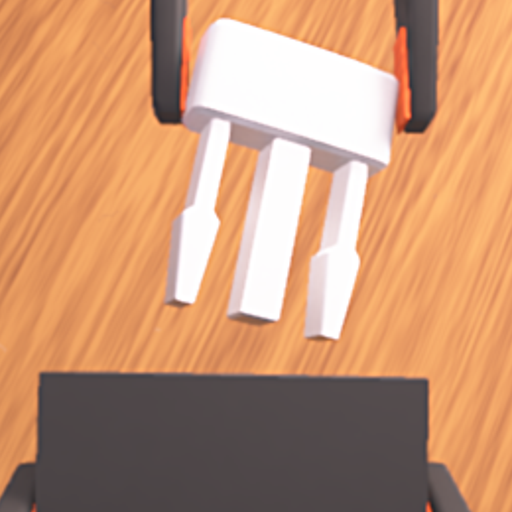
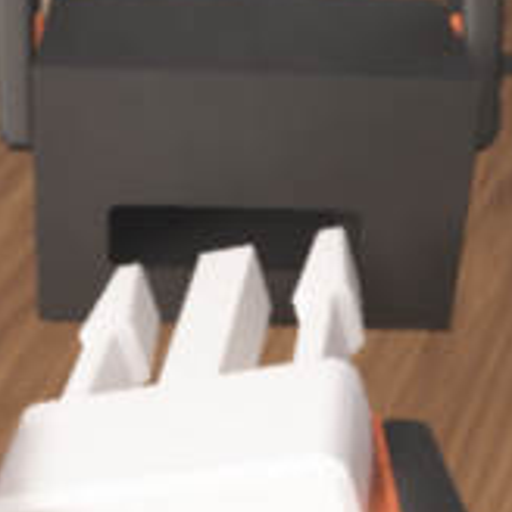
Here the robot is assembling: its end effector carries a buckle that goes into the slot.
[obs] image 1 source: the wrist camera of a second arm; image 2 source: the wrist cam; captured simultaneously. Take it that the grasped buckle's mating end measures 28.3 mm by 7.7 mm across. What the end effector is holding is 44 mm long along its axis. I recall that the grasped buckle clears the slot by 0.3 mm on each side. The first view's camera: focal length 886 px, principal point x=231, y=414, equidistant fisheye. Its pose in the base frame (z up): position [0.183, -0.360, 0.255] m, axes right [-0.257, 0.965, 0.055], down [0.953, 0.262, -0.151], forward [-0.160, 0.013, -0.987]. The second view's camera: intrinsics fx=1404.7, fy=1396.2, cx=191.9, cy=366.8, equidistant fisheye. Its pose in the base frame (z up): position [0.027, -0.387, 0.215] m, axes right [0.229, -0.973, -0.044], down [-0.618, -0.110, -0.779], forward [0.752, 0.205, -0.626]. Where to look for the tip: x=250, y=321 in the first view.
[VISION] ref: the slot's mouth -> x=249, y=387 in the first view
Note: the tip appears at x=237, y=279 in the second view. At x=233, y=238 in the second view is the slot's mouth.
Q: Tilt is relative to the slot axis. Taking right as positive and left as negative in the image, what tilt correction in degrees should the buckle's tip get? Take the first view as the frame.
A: 10.0°
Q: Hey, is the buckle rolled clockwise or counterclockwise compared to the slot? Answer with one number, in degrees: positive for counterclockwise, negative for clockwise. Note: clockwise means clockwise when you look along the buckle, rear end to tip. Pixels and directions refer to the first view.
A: +18.4
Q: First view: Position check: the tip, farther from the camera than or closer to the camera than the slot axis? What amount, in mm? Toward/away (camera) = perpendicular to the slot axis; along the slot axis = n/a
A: Closer, 0.2 mm
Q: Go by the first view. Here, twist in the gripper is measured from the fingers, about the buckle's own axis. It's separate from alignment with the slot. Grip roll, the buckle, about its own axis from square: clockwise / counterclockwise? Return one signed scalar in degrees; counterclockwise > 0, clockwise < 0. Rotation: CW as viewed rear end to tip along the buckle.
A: +16.4
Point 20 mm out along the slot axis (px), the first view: x=251, y=254
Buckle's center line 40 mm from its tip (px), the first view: x=298, y=78
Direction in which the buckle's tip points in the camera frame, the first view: [-0.19, 0.98, -0.05]
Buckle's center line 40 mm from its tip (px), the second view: x=172, y=506
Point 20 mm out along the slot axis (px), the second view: x=241, y=329
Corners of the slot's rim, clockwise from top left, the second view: x=107, y=203, x=362, y=211, x=355, y=273, x=107, y=266
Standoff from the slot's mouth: 9.8 mm
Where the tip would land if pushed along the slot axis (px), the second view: x=233, y=237
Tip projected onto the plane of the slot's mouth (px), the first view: x=249, y=386
